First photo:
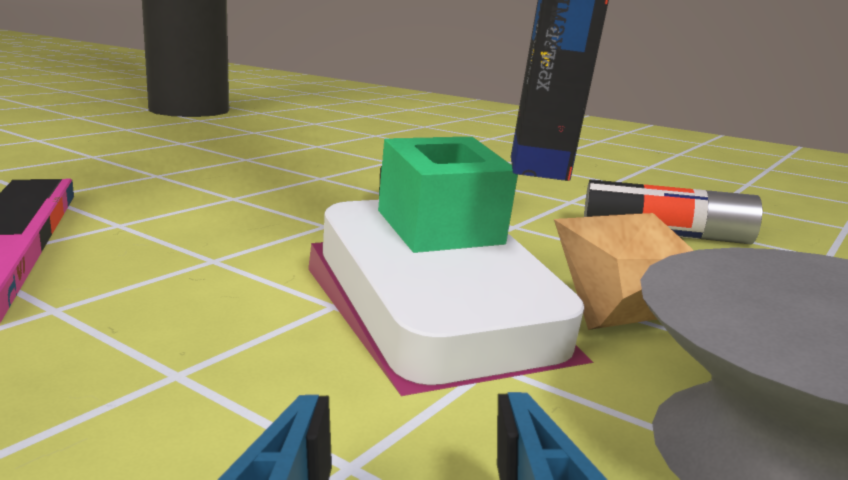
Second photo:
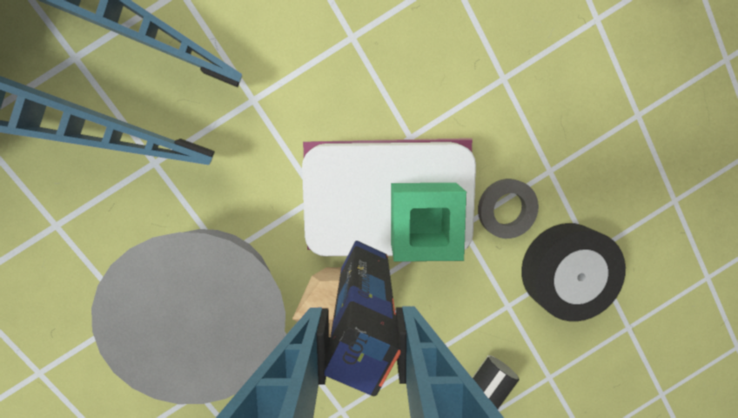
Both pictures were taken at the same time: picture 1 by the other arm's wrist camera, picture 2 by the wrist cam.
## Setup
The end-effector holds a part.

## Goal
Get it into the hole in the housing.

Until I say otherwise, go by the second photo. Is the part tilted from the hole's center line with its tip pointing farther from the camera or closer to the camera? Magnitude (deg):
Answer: 0°

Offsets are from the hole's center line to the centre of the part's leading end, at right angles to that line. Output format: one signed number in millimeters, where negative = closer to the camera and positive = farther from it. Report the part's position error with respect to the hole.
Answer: 8

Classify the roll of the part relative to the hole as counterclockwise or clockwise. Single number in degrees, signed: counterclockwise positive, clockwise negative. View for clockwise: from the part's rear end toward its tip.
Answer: -26

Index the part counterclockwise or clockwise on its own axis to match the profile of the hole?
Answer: counterclockwise

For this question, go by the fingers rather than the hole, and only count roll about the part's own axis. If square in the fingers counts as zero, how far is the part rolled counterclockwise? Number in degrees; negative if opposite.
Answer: -26

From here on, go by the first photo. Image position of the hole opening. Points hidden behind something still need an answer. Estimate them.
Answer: [449, 153]

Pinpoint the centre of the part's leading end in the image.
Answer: [539, 168]

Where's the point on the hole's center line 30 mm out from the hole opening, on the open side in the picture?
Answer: [462, 53]

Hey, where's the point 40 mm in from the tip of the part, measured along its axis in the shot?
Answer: [568, 19]

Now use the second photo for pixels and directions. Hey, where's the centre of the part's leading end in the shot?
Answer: [364, 262]

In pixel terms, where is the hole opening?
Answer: [429, 227]

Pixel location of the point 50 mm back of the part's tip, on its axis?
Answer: [363, 315]

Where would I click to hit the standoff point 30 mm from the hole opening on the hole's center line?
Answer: [440, 248]

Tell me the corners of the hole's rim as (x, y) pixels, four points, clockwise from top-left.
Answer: [409, 208], [450, 207], [449, 246], [409, 247]

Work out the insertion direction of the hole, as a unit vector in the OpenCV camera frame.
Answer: [0.00, -0.22, 0.98]

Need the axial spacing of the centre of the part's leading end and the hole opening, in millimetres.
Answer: 5 mm

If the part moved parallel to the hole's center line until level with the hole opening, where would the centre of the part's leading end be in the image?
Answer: [364, 258]

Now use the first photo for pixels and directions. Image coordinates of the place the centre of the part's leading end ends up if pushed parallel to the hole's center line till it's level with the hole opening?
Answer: [536, 185]

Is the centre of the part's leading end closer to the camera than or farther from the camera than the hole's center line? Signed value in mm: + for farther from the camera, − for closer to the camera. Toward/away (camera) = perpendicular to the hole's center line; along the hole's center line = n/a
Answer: -18

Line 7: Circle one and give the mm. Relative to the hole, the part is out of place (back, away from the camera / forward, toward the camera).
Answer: Forward, toward the camera, 18 mm
